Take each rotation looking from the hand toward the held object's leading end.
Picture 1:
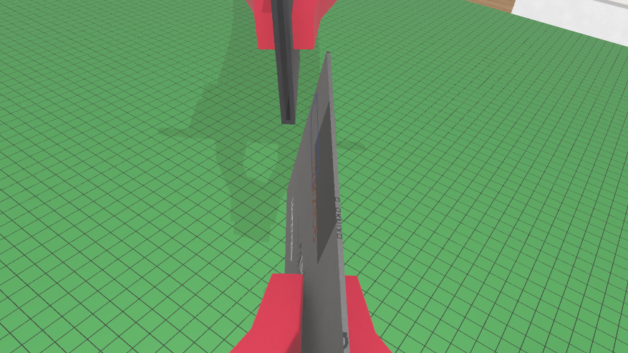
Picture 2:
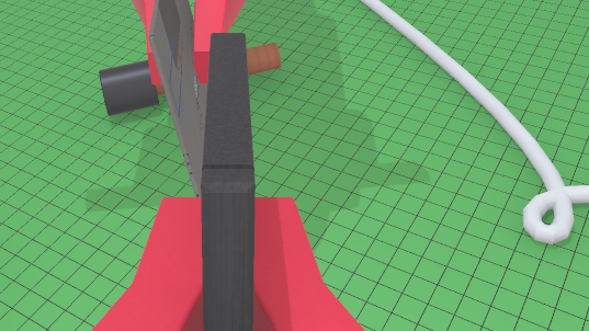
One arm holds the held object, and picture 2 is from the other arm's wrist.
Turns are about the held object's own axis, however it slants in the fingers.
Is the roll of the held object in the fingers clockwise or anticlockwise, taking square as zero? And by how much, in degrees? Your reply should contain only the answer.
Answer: 12° clockwise
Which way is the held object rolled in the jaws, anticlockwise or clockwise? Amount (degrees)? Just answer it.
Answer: 12° clockwise
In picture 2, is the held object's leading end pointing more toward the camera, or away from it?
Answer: toward
